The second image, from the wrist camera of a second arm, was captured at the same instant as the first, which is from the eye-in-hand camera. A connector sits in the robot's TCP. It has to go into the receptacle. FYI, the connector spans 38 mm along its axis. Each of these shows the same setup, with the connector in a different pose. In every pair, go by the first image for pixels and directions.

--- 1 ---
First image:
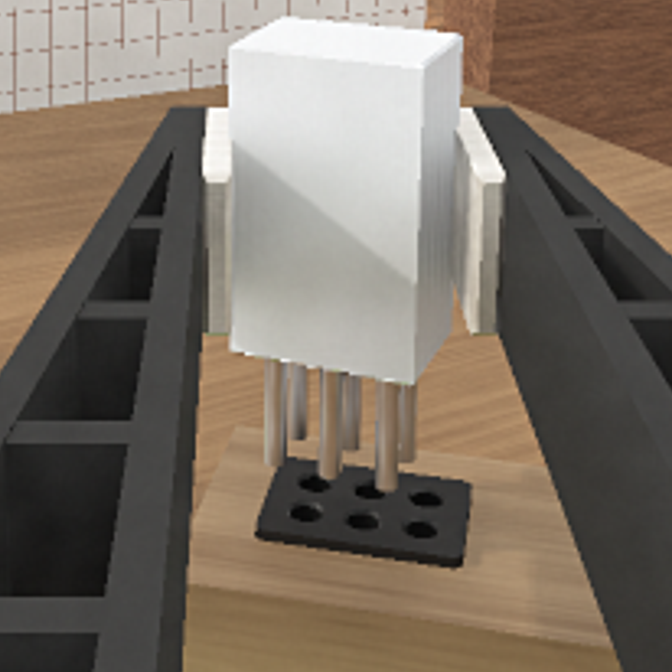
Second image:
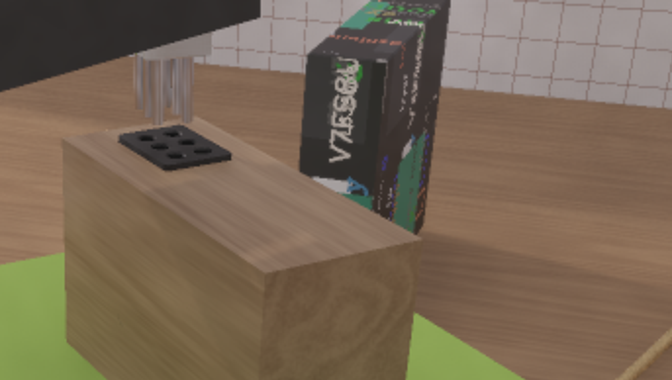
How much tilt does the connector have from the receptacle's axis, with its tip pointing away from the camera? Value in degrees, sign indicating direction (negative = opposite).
0

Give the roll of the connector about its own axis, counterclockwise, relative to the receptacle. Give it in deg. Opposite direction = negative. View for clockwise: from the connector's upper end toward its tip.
-11

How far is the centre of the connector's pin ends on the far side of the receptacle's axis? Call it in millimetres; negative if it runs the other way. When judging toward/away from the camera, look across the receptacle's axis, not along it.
-0.5

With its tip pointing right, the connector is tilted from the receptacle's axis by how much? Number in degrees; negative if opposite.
+2
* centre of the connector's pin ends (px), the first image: (340, 459)

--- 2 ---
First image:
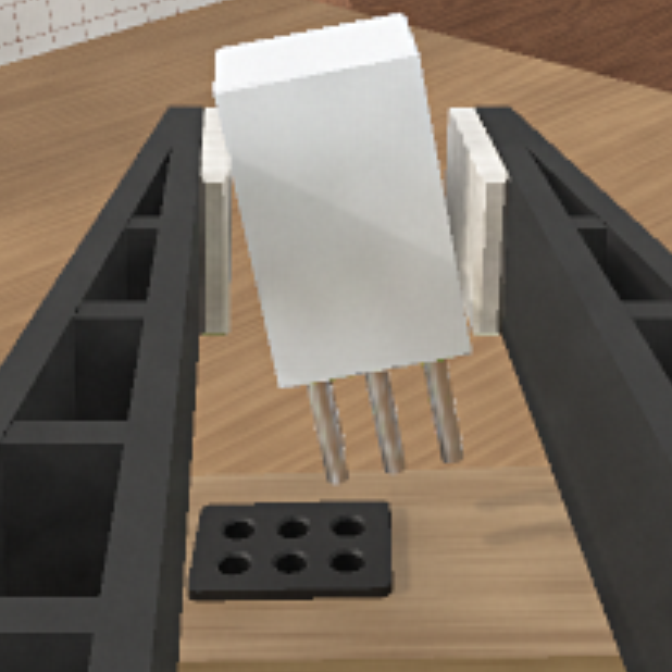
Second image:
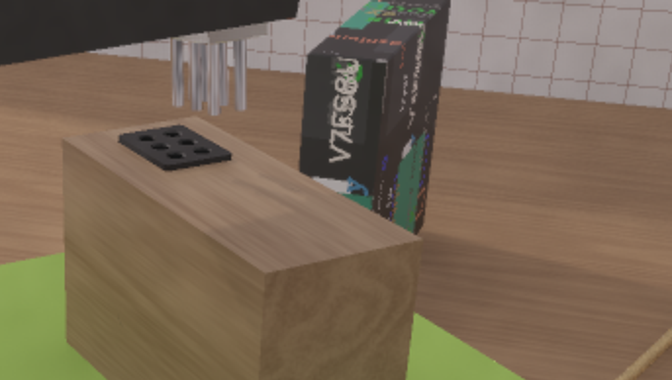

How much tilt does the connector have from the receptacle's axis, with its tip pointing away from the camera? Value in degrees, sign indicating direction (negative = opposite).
-1

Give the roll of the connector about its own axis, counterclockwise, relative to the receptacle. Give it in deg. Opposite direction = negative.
+5

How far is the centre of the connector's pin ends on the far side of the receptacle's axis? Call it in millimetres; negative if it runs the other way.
+0.3

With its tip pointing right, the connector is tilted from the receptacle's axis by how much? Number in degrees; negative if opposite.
+7
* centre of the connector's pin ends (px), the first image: (392, 451)

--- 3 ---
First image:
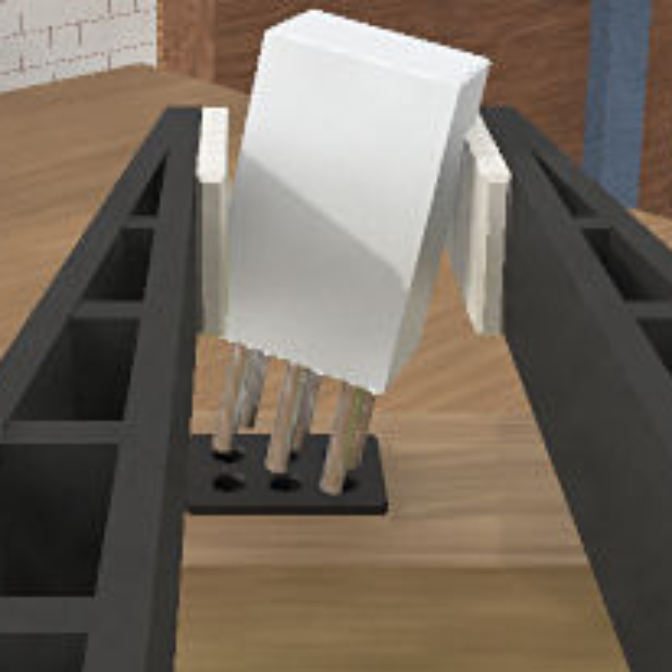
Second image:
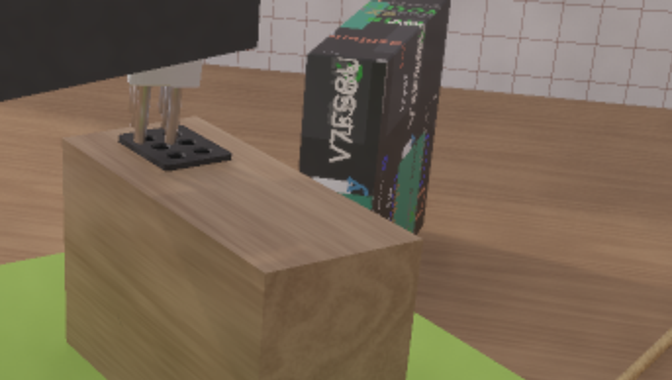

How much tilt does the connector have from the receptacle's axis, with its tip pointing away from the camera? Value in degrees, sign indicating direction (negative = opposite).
0

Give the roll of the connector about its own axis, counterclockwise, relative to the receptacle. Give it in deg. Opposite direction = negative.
-21

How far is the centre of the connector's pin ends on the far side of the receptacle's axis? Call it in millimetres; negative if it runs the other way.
-4.3

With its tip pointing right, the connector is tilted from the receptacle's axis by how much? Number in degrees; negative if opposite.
-11
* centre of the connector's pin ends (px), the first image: (285, 454)
